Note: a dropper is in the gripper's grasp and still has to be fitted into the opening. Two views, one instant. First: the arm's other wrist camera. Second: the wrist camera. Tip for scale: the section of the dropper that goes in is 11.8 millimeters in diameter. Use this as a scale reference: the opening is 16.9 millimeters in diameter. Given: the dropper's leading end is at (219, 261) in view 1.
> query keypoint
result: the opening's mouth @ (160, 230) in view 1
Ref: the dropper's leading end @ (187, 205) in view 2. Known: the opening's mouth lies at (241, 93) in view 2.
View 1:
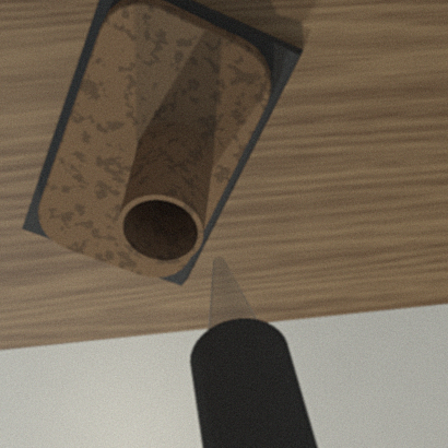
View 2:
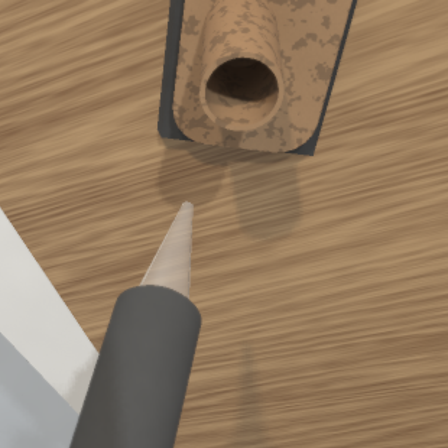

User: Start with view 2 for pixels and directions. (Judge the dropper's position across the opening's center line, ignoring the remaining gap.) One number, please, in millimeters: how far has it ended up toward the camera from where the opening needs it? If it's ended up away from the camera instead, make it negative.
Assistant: -14 mm

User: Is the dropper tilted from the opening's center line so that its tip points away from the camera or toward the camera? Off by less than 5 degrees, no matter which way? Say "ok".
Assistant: Toward

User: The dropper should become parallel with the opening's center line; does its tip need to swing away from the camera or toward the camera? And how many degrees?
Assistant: 7 degrees away

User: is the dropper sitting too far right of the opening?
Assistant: no

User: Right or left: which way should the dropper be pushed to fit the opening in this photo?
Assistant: It should be pushed to the right.

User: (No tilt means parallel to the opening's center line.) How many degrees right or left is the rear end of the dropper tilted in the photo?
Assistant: 9° left.

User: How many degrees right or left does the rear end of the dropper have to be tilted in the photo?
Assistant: 9° right.
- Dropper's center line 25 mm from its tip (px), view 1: (235, 335)
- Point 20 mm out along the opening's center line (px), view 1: (150, 285)
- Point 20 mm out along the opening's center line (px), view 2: (242, 139)
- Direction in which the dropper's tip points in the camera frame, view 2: [0.20, -0.79, 0.57]
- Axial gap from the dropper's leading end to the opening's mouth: 24 mm
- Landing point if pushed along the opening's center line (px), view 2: (191, 146)
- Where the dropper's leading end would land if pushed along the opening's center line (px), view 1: (225, 196)
